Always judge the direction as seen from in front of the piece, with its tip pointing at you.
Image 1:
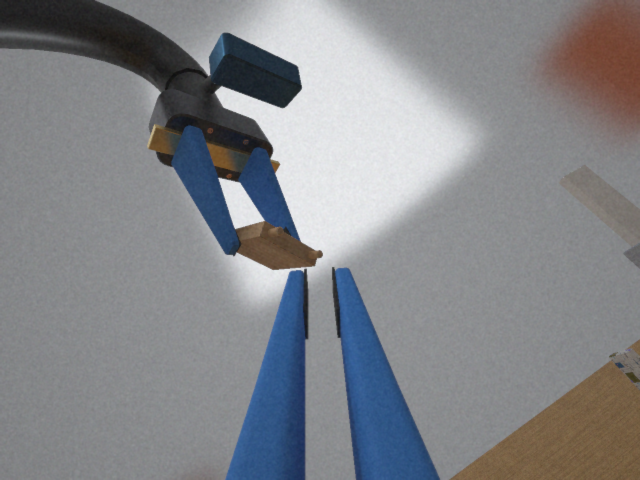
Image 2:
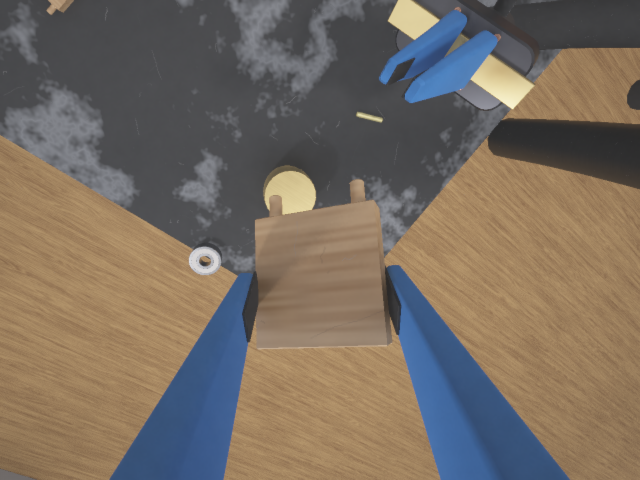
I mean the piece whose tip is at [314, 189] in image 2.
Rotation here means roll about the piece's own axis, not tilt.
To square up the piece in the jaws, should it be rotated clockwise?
No
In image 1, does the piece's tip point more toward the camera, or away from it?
Toward
